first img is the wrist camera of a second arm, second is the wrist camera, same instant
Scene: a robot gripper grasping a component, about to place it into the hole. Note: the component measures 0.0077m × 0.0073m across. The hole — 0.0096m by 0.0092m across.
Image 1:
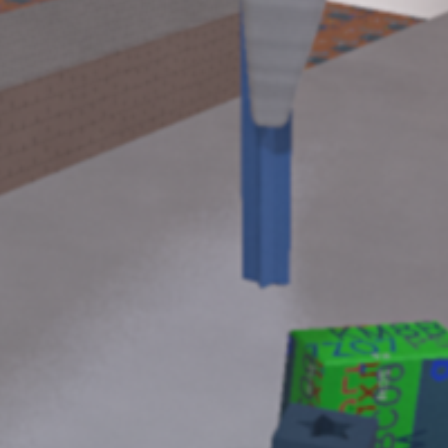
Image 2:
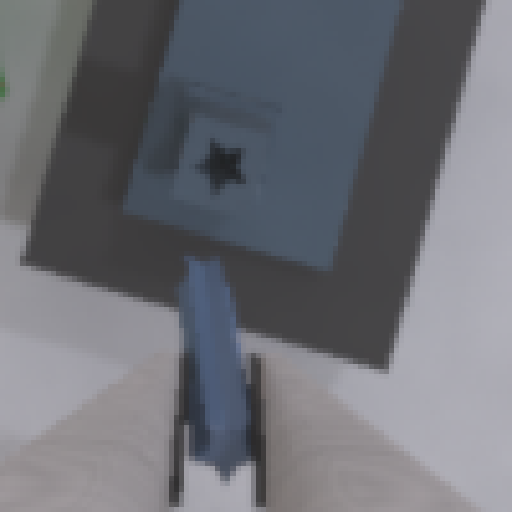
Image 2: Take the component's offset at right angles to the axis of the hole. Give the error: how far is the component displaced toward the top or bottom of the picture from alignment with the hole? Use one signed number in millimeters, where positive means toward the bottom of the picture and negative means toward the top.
+11.3 mm

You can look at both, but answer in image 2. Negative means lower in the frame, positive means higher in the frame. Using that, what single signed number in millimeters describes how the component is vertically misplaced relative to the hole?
-11.3 mm

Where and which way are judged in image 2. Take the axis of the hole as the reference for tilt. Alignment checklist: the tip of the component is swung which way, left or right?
left

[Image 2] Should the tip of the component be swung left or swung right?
It should be swung right.

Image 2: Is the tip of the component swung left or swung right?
It's swung left.

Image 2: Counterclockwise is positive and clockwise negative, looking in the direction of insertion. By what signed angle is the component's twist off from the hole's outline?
+15°

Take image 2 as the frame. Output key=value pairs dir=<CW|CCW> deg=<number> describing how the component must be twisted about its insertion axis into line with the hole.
dir=CW deg=15

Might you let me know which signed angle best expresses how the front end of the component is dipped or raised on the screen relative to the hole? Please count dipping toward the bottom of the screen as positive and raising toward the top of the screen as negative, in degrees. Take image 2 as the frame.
-6°

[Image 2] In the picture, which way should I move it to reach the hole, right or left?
right

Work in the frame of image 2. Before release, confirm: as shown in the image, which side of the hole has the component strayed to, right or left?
Left
